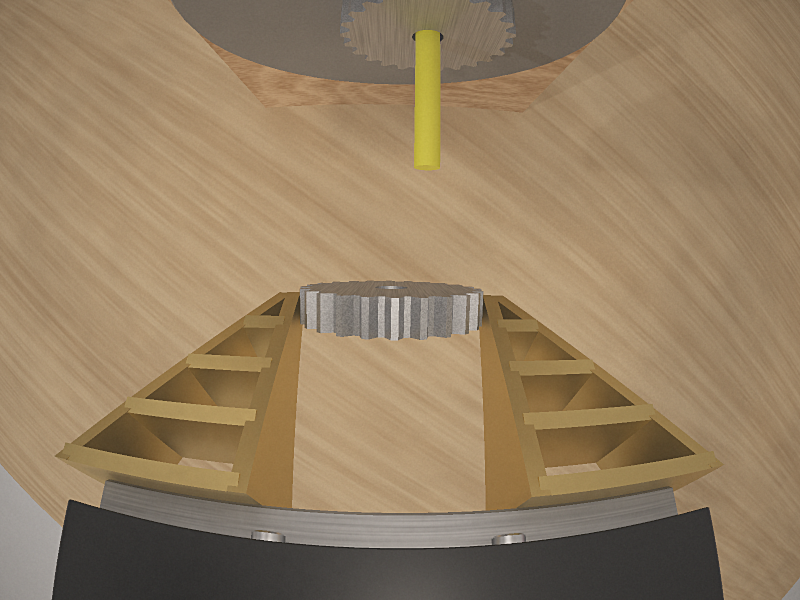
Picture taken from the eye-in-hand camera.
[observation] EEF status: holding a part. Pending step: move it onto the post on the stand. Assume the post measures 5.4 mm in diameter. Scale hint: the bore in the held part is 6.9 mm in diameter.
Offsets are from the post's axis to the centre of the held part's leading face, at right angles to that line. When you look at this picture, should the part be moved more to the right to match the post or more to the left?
right

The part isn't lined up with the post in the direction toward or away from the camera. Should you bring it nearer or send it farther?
Nearer

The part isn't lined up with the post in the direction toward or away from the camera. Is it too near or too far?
Too far
